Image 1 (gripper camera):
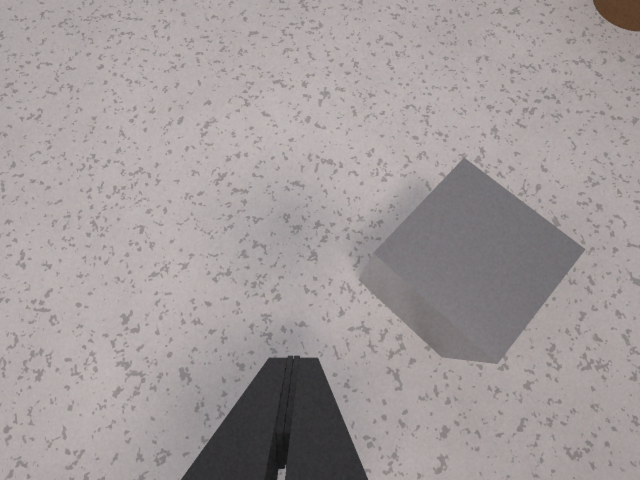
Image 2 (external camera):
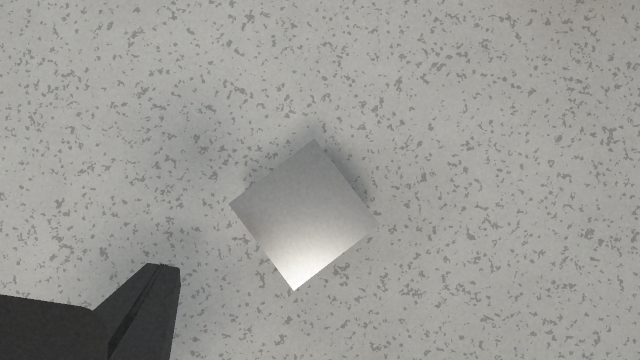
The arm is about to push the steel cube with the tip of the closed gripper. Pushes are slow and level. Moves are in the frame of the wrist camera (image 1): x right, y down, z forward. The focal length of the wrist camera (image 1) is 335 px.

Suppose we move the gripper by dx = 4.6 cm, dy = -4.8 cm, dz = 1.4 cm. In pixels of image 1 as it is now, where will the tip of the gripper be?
(414, 234)

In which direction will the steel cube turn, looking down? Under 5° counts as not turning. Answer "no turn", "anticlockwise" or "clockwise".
clockwise

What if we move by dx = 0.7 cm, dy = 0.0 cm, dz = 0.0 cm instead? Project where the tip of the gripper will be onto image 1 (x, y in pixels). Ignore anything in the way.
(313, 370)

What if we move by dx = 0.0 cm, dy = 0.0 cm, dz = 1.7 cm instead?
(297, 353)
